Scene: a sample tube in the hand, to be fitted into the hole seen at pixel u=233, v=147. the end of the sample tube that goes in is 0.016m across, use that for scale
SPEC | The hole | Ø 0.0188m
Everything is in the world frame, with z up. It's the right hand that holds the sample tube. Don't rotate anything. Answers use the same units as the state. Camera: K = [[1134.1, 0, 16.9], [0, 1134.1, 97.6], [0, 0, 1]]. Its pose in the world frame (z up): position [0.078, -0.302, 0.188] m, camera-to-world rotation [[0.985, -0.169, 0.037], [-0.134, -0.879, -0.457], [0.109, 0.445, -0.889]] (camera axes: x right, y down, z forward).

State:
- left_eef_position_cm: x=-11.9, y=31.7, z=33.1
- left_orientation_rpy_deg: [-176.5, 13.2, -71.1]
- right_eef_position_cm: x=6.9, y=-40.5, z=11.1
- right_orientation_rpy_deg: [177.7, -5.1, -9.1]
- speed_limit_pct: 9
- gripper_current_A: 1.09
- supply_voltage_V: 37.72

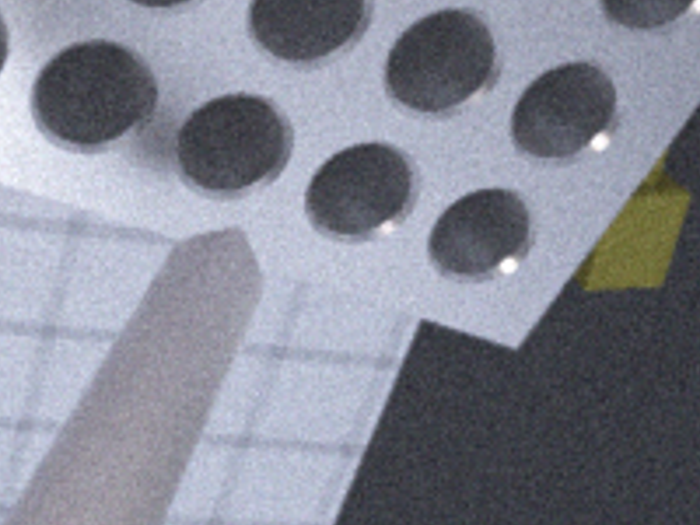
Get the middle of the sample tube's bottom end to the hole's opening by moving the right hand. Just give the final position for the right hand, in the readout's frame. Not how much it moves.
x=7.2, y=-39.5, z=10.0

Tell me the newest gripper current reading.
1.09 A
